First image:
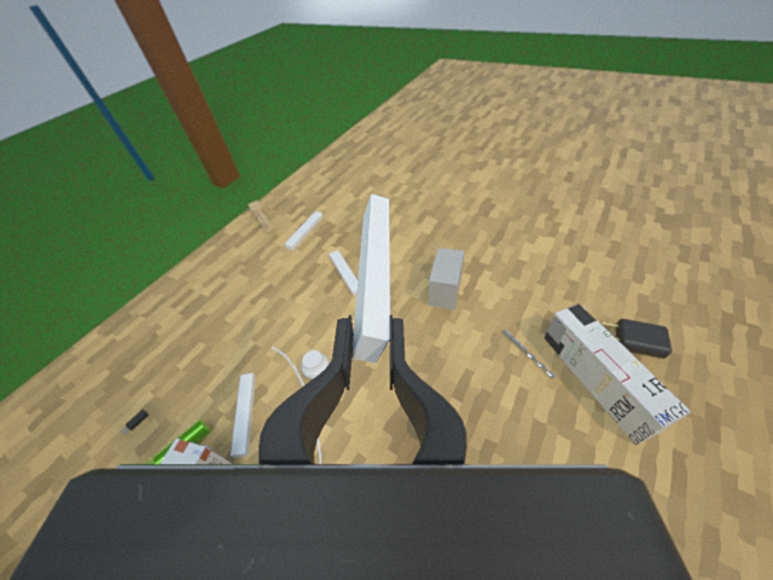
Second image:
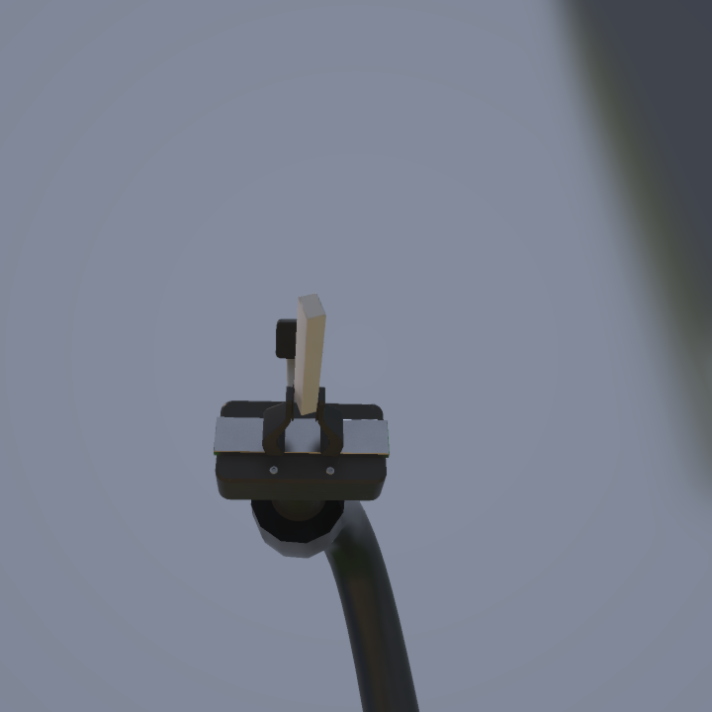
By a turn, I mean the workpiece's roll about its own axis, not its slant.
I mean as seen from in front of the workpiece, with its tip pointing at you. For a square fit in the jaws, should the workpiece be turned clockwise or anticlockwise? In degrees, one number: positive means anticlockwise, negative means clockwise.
-19
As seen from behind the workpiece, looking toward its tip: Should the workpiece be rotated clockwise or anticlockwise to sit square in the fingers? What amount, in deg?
anticlockwise, 19°
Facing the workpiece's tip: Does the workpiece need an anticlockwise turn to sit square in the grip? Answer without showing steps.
no
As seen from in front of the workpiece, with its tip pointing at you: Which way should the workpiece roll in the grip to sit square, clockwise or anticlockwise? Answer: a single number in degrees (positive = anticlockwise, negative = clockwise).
-19
